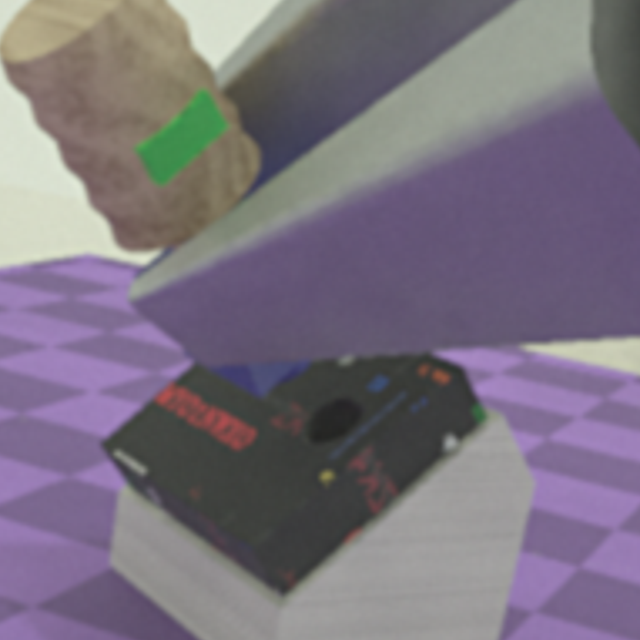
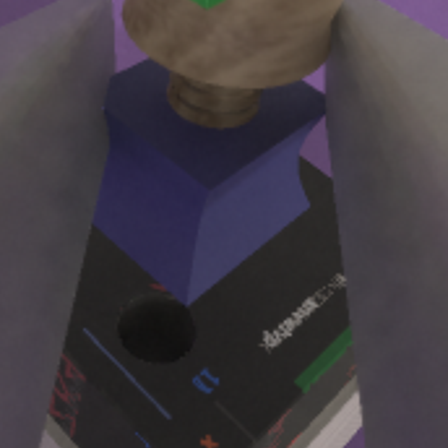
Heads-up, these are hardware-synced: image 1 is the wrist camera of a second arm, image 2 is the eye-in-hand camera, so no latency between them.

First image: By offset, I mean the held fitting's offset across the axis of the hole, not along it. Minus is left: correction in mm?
1.5 mm

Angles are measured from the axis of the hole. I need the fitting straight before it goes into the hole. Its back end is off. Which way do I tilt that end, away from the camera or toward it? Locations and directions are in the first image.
Away from the camera.

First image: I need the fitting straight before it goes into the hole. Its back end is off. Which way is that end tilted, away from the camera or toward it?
Toward the camera.

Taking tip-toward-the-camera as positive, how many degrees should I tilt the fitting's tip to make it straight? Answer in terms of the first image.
2 degrees

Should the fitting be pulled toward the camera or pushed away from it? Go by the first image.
pulled

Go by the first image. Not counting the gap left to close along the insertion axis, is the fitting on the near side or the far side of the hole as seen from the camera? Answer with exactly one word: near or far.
far
